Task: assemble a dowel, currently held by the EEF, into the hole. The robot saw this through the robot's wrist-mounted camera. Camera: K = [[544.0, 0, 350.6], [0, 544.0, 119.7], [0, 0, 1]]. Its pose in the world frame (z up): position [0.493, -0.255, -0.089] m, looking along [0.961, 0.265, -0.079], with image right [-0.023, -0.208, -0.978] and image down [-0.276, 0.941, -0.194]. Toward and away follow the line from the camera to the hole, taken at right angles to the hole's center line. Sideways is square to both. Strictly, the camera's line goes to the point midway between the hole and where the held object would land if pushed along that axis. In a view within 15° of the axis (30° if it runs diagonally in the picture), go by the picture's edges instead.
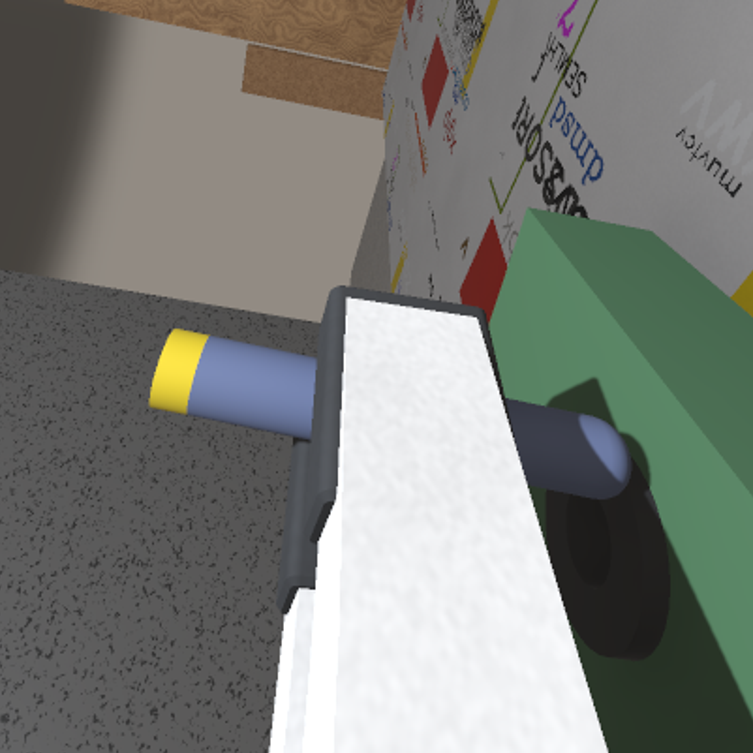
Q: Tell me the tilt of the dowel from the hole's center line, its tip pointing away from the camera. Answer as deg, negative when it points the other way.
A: -1

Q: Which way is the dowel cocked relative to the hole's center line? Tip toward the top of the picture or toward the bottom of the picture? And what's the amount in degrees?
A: Down, 3°

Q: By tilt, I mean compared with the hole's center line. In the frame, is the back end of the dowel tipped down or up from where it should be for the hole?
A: up

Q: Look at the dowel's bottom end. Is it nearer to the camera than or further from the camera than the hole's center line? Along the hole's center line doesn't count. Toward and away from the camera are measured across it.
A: Nearer

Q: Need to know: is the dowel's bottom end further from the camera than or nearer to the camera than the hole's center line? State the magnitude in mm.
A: Nearer, 9 mm

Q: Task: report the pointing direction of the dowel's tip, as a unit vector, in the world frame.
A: [-0.05, 0.01, -1.00]

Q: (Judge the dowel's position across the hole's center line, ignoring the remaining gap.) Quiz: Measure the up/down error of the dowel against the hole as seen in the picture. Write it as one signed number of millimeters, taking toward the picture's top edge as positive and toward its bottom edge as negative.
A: +7 mm

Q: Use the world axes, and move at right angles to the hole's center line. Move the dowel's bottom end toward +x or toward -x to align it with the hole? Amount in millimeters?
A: +x, 1 mm

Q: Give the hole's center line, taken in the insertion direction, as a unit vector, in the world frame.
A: [0.00, 0.00, -1.00]

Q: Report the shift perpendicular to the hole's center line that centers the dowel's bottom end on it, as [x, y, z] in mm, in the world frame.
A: [1.0, 11.1, 0.0]

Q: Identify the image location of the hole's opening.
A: x=586, y=534

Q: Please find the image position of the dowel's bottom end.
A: x=625, y=462

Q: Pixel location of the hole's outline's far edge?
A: x=566, y=528

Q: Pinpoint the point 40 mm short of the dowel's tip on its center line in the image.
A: x=234, y=381

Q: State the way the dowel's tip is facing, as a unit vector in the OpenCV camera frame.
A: [0.97, 0.22, 0.03]

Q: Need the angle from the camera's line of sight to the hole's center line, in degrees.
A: 61°

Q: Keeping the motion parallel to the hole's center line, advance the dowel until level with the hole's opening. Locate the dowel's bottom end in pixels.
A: x=626, y=463

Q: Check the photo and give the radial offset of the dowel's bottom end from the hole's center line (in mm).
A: 11 mm
